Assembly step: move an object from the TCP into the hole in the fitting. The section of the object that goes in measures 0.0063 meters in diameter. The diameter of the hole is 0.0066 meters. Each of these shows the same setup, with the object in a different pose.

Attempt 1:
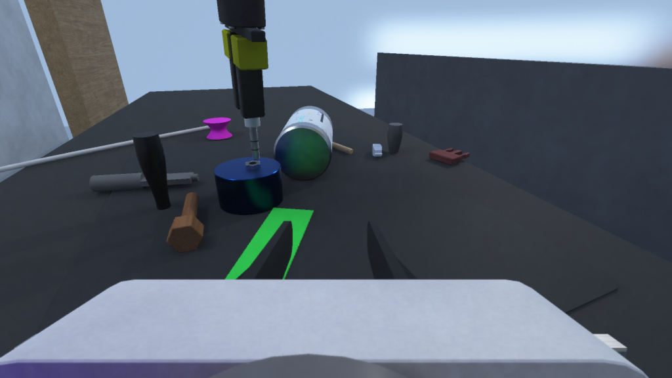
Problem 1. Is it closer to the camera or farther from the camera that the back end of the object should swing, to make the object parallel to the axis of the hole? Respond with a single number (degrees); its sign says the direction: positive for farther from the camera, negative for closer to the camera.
3

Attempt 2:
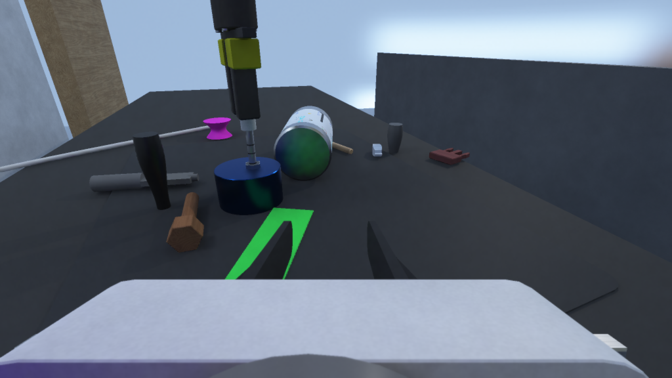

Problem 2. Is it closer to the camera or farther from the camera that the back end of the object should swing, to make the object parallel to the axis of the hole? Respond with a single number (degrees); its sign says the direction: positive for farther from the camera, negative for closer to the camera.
0

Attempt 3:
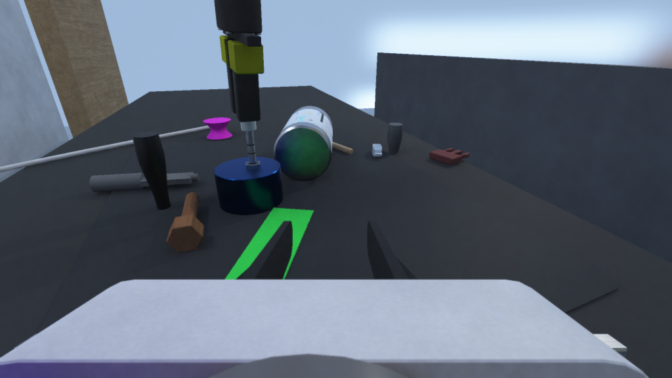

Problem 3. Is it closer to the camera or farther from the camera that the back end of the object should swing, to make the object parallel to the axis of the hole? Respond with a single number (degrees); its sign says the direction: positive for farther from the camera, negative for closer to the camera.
0

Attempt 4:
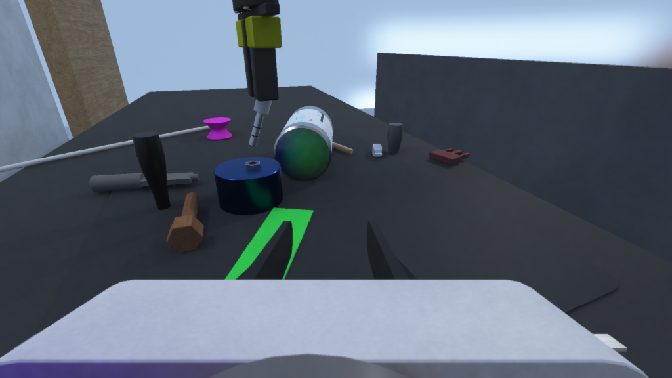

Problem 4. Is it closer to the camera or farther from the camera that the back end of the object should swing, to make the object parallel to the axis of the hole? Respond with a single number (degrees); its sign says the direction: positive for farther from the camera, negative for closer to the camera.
-2
